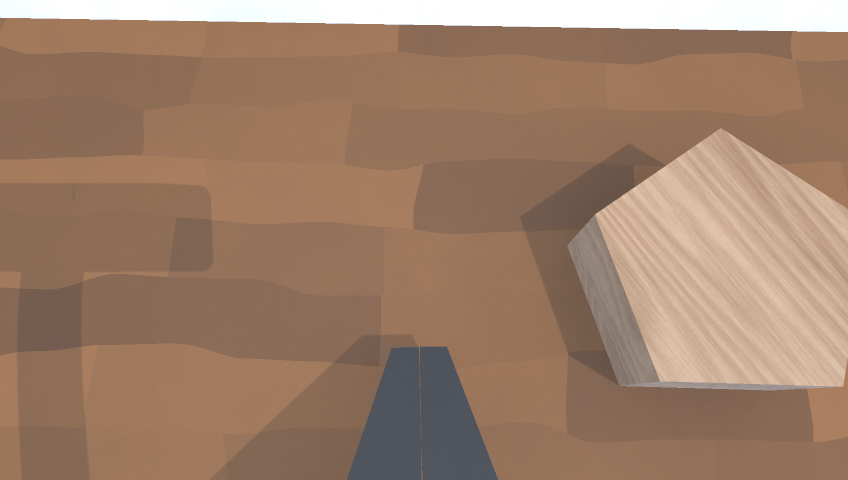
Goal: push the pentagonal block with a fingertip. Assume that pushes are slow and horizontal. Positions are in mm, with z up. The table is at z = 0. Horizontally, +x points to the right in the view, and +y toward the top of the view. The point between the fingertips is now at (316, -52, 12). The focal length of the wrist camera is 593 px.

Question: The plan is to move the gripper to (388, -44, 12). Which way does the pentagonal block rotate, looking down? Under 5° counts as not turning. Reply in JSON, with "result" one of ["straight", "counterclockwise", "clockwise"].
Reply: {"result": "counterclockwise"}

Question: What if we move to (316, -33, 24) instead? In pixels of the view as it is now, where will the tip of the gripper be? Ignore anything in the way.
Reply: (419, 274)
